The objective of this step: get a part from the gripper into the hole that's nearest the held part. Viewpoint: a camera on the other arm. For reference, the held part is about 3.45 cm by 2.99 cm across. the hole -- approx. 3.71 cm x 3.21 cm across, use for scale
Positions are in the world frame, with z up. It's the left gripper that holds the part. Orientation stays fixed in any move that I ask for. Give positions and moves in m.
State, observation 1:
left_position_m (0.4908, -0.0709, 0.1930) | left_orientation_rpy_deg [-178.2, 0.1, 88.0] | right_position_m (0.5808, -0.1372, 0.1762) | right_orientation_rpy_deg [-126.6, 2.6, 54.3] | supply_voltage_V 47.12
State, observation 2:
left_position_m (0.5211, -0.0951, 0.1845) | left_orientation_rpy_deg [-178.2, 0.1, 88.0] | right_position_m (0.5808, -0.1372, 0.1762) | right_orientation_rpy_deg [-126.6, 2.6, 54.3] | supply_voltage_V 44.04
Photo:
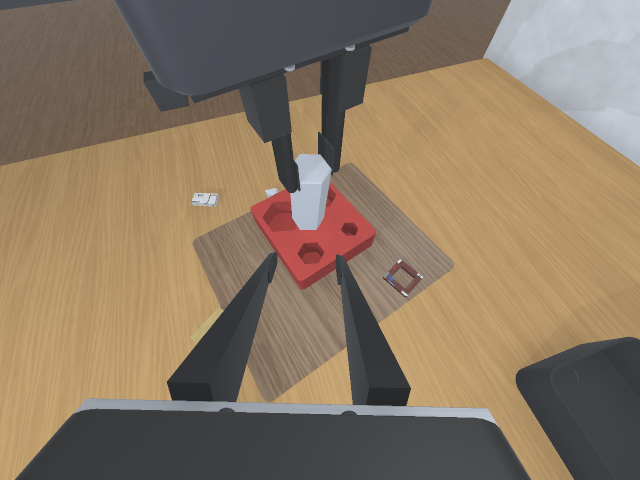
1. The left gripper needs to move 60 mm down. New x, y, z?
(0.5211, -0.0951, 0.1245)
